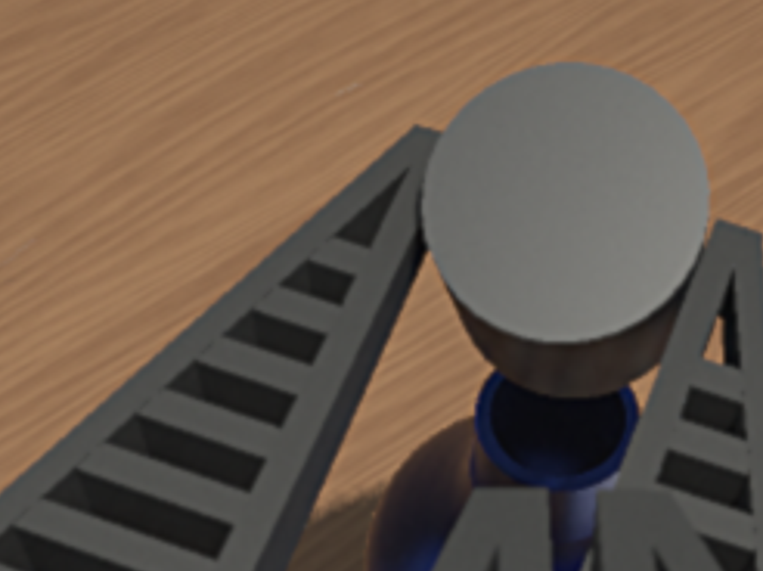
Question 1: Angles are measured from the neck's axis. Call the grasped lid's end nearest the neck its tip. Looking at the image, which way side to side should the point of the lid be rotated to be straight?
Left
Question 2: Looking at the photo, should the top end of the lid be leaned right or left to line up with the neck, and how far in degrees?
Right, 4°
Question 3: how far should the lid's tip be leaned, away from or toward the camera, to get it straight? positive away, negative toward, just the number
-20°
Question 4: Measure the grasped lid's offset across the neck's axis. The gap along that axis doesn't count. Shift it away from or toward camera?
Away
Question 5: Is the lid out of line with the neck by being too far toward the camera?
Yes
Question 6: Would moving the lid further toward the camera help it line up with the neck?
No
